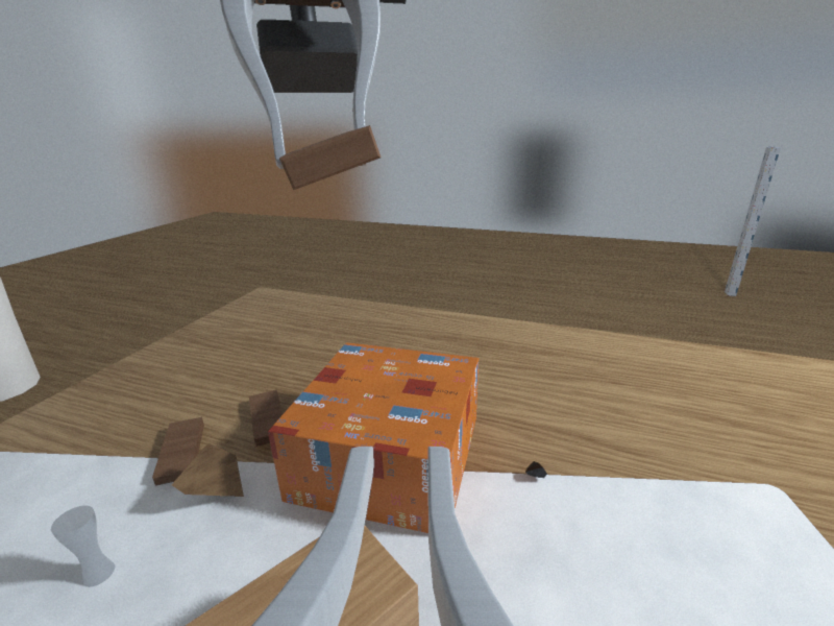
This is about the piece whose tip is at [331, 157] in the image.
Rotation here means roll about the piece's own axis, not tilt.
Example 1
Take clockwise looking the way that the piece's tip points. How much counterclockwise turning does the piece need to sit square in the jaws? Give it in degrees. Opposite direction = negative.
17

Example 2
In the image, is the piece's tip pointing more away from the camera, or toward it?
toward

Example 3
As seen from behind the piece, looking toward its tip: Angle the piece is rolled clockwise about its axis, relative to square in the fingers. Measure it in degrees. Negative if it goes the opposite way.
17
